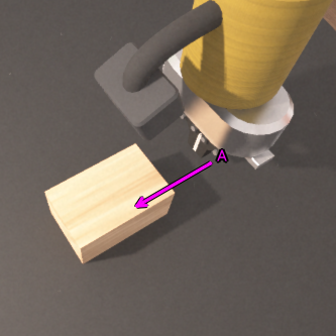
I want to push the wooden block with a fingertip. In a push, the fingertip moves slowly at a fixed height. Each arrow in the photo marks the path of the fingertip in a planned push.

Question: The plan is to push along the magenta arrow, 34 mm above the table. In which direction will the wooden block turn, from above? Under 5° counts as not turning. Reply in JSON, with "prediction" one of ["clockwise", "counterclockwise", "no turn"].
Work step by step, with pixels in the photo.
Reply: The push goes from (210, 163) to (137, 205).
In the photo, it goes mostly left.
The center of mass is at (109, 203). Projected to the push's height, it's at (109, 196).
The push's line passes below the center of mass.
Pushing left, below the center of mass, turns it clockwise.
Answer: {"prediction": "clockwise"}
